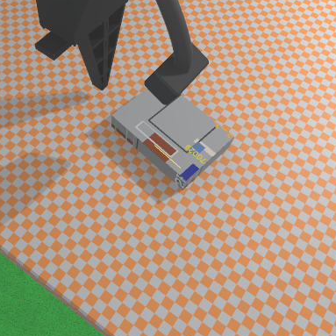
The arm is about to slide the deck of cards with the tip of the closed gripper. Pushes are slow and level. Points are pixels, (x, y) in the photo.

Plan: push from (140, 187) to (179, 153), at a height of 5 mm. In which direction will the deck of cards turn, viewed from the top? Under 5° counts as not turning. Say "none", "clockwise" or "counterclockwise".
counterclockwise
